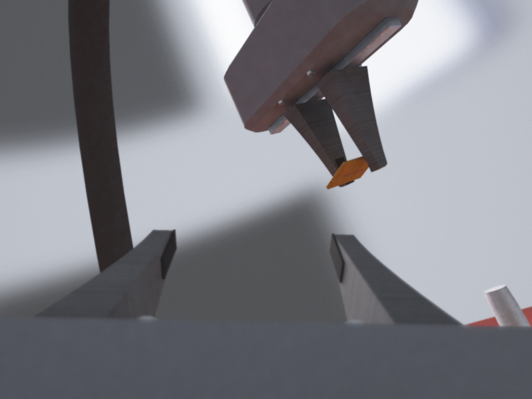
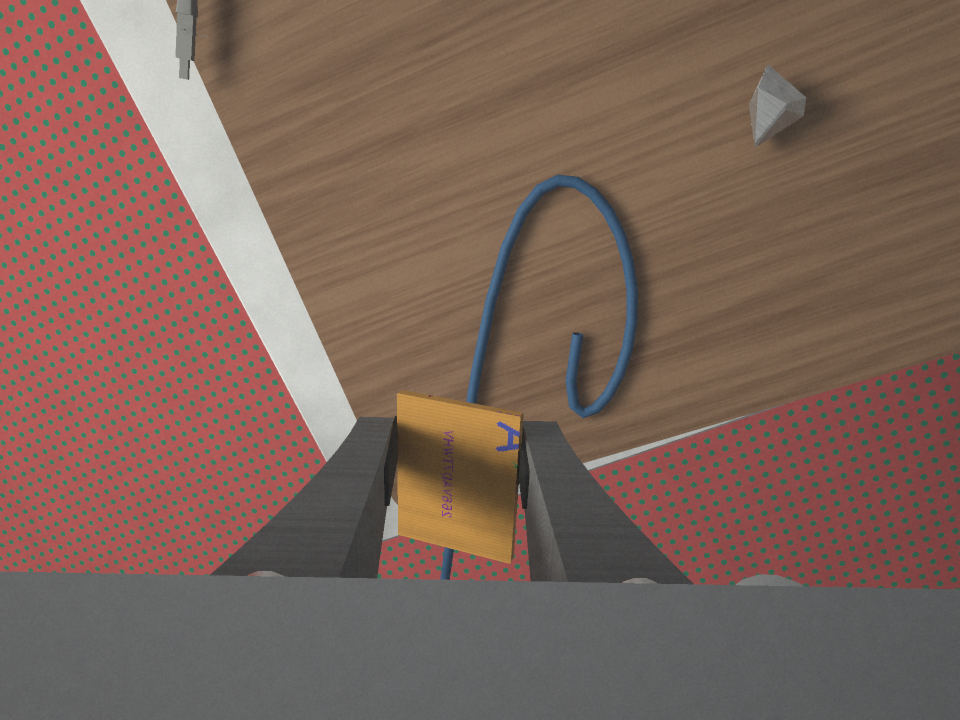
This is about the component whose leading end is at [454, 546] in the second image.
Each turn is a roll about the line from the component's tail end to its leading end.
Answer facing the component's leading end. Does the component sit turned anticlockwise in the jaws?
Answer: Yes
